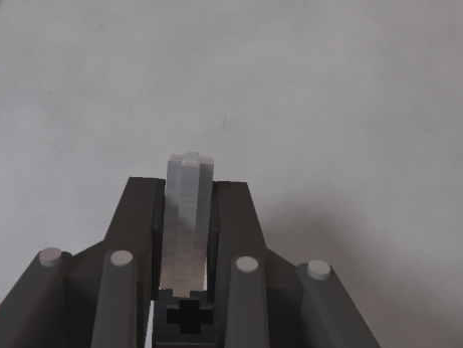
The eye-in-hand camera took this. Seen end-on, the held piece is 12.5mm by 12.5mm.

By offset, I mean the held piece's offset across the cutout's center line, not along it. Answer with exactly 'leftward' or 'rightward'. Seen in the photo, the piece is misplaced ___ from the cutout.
leftward

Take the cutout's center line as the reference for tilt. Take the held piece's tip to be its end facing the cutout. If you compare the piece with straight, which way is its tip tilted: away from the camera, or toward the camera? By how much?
Toward the camera, 10 degrees

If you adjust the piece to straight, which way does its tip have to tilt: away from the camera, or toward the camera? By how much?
Away from the camera, 10 degrees

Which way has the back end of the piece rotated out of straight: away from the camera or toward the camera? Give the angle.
Away from the camera, 10°

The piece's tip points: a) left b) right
a

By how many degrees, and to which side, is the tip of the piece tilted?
2° to the left

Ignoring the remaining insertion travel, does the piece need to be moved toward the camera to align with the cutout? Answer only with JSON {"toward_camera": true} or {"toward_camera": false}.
{"toward_camera": true}

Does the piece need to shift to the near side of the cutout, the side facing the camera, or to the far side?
near
